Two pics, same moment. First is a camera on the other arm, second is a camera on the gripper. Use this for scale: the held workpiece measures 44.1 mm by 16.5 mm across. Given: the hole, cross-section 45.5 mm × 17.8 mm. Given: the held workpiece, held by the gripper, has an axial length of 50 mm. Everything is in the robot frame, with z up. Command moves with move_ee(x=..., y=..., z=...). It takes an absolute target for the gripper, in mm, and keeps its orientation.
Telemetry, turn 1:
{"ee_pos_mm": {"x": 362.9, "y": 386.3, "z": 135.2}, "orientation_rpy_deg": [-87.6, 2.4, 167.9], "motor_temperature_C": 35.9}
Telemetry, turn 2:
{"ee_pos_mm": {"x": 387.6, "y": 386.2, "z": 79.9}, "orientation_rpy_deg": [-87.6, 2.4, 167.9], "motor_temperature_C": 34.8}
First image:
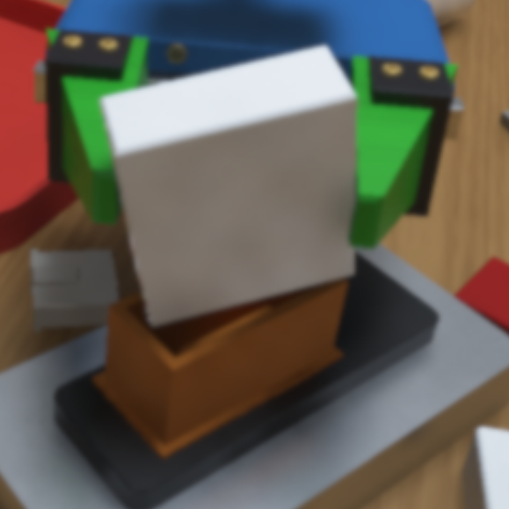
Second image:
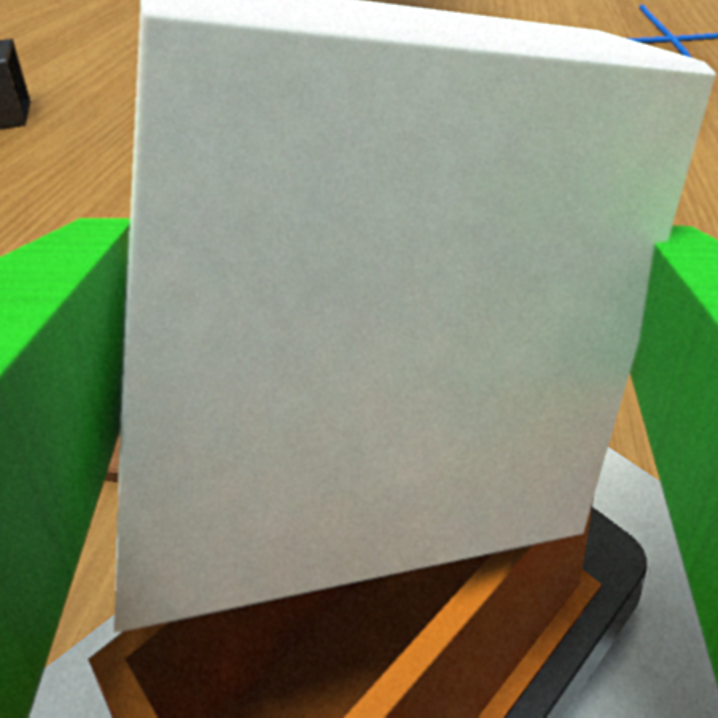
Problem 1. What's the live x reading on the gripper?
387.6
